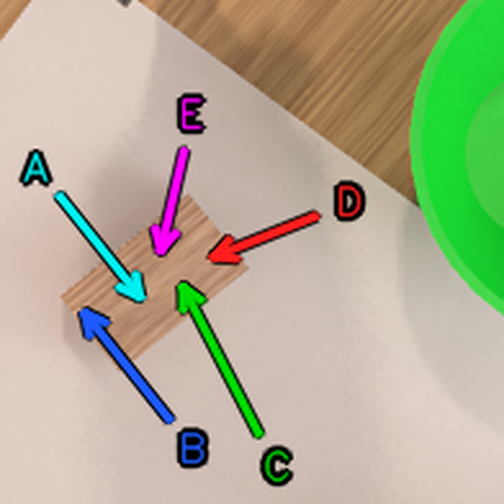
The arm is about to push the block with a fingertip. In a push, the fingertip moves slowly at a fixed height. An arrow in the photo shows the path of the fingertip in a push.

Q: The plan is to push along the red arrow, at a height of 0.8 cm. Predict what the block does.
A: It slides along with almost no turn.
